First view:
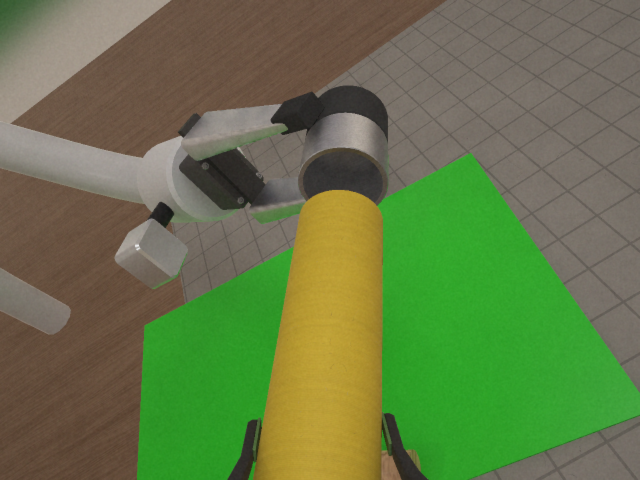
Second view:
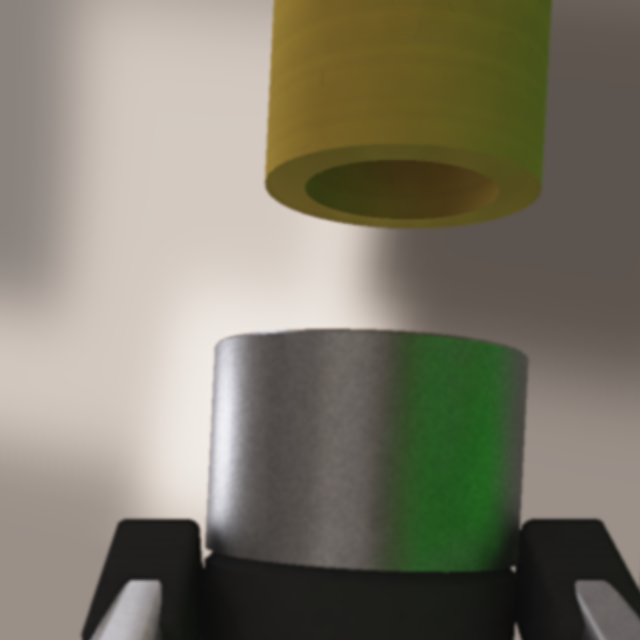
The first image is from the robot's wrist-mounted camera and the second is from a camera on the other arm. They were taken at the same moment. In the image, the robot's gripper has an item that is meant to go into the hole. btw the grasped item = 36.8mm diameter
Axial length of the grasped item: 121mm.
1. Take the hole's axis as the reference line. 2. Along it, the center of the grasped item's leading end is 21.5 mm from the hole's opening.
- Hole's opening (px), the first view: (342,184)
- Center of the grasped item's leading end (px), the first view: (340,221)
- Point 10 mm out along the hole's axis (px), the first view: (341,198)
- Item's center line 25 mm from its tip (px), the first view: (336,264)
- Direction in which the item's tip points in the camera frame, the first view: [0.09, -0.72, 0.69]
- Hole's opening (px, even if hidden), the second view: (369,353)
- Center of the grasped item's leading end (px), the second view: (400,192)
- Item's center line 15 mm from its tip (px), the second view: (406,80)
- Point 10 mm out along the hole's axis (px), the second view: (373,279)
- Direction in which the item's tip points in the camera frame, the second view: [-0.05, 1.00, 0.01]
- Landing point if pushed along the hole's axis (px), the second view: (392,352)
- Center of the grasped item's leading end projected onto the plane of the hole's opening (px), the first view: (343,190)
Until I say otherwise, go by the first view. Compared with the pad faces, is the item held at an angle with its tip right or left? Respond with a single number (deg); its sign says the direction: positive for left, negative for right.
-8
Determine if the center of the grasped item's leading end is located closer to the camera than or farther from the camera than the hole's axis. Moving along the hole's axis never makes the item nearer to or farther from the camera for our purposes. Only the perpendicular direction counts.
Farther
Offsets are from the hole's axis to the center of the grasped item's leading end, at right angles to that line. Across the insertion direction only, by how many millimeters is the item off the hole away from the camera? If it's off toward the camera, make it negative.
+3.3 mm
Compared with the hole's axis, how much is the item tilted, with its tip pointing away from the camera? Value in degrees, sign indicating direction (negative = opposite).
0
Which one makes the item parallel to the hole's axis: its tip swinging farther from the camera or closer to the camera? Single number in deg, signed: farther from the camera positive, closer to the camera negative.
0
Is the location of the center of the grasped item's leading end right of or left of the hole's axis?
Right
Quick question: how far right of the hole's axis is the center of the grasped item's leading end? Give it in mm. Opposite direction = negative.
0.7
